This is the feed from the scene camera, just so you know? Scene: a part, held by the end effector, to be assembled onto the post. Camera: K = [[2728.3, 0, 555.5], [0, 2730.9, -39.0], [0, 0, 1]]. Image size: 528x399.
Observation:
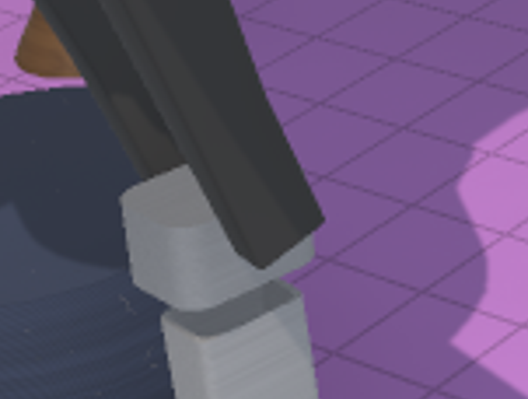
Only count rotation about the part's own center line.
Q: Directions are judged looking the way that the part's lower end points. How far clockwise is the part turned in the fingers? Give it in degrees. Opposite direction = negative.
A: -6

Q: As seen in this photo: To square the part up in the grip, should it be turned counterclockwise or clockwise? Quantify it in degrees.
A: 6° clockwise
